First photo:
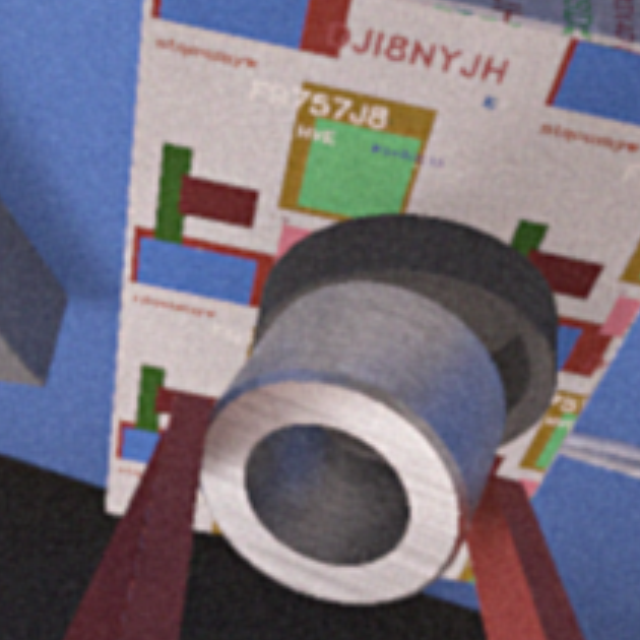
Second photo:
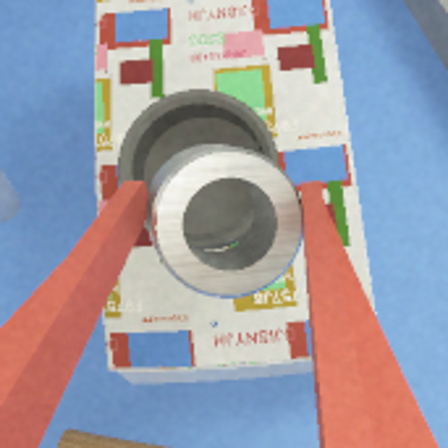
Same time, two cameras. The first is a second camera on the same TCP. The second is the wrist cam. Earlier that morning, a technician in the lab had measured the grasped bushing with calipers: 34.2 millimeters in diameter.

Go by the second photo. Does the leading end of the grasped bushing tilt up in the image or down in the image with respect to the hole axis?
up
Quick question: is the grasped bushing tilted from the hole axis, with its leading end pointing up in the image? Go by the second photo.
yes
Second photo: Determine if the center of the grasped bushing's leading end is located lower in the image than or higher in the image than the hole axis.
lower
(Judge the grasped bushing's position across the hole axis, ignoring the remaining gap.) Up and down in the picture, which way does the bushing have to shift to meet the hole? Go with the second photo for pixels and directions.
Up
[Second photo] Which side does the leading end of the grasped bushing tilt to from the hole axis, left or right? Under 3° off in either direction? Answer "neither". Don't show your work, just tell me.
left
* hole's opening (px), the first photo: (402, 377)
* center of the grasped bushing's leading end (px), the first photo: (378, 396)
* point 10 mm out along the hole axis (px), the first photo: (396, 431)
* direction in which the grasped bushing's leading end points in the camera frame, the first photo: [0.31, -0.51, 0.80]
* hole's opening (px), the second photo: (196, 166)
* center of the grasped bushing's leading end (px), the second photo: (213, 211)
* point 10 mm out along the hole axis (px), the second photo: (191, 159)
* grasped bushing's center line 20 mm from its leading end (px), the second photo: (228, 223)
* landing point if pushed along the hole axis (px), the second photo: (220, 218)
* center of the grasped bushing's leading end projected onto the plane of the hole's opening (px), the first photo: (389, 305)
